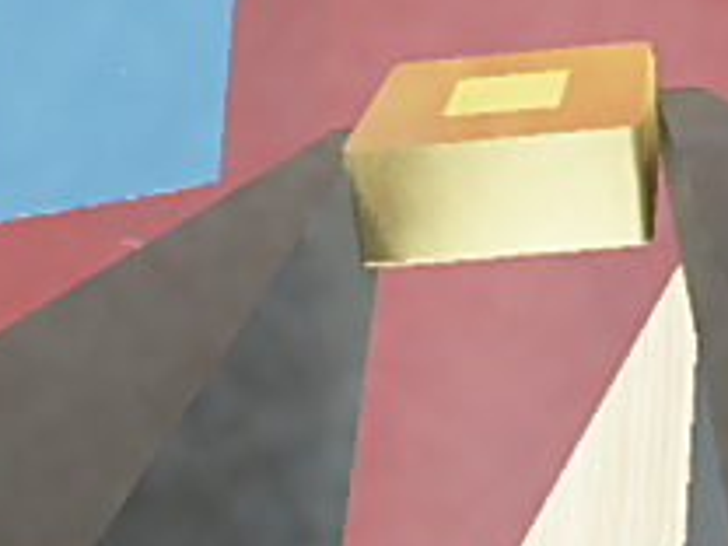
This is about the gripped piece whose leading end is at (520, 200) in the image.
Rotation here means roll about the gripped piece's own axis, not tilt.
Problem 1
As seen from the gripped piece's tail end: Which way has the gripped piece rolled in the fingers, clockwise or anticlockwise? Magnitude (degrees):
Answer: clockwise, 6°
